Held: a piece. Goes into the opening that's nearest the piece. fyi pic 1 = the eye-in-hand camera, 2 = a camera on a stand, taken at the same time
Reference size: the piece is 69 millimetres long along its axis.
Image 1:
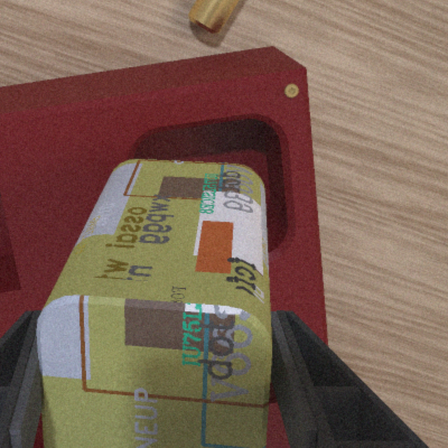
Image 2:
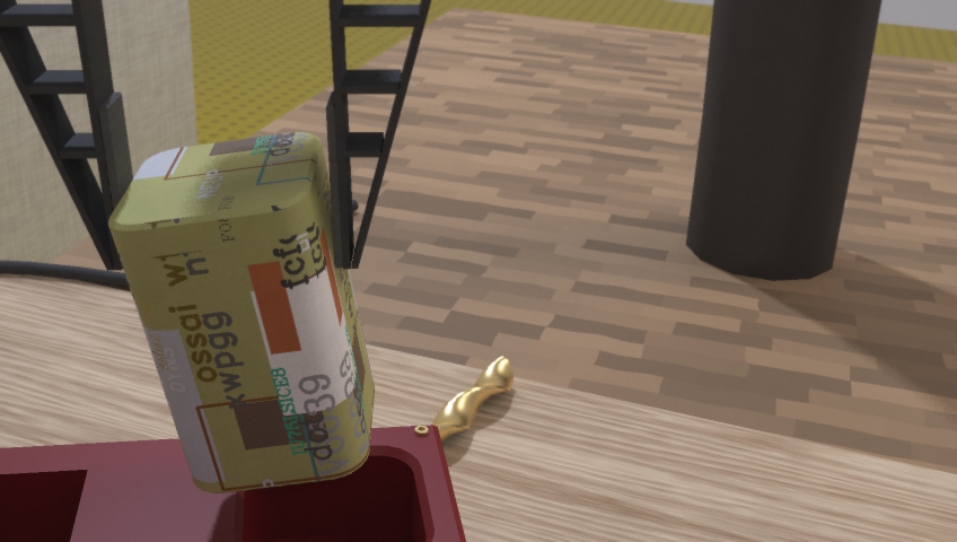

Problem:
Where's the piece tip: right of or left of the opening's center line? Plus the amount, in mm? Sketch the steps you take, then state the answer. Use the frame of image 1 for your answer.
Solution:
Tip at (185, 231), opening at (212, 197)
Gap along the axis ≈ 21.6 mm
Pushed straight in, it lands at (178, 203)
Its miss has a component of 34.5 px left
Scale that way ≈ 3.31 px/mm
Offset = 34.5 / 3.31 = 10.4 mm
So: Left, 10.4 mm
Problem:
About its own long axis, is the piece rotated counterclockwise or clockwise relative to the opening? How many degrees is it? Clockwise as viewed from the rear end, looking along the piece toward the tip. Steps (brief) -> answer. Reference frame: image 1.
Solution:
Across its tip, its midline runs from (113, 227) to (259, 236)
Matched to the opening, that would run from (114, 236) to (258, 226)
So it's rolled about 8° clockwise
So: Clockwise, 8°
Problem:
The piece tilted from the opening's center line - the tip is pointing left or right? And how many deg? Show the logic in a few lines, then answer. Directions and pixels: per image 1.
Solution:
Tip at (185, 231)
50 mm back along its center line: (163, 340)
If it were straight, that would be at (208, 328)
The difference has a component of 46.6 px left
At about 4.87 px/mm, that's 46.6 / 4.87 = 9.6 mm
Its rear end leans asin(9.6 / 50) = 11° that way, so its tip points right
So: Right, 11°
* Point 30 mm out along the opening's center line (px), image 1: (228, 238)
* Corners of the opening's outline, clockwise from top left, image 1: (128, 138), (279, 115), (292, 253), (150, 275)
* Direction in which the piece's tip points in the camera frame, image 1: [0.14, -0.33, 0.93]
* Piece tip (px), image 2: (288, 433)
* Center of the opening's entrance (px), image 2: (332, 502)
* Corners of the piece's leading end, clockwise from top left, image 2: (223, 396), (373, 377), (364, 475), (192, 497)
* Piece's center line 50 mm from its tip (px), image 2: (240, 254)
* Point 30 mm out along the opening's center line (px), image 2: (331, 401)
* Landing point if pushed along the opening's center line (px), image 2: (290, 505)
